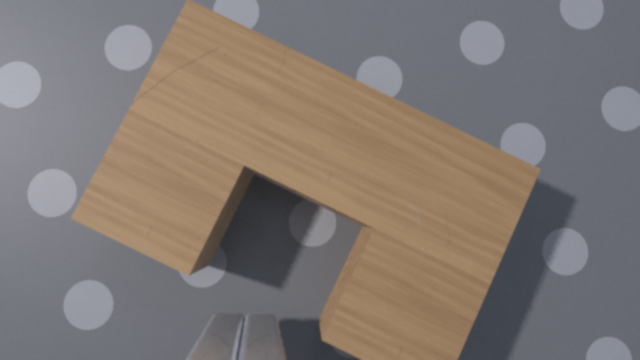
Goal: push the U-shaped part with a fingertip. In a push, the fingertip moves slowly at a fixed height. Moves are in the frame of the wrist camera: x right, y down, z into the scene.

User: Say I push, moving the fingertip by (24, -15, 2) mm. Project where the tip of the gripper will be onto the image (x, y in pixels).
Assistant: (374, 249)

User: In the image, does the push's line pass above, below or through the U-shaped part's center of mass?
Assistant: Below it

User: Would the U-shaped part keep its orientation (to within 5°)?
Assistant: No.
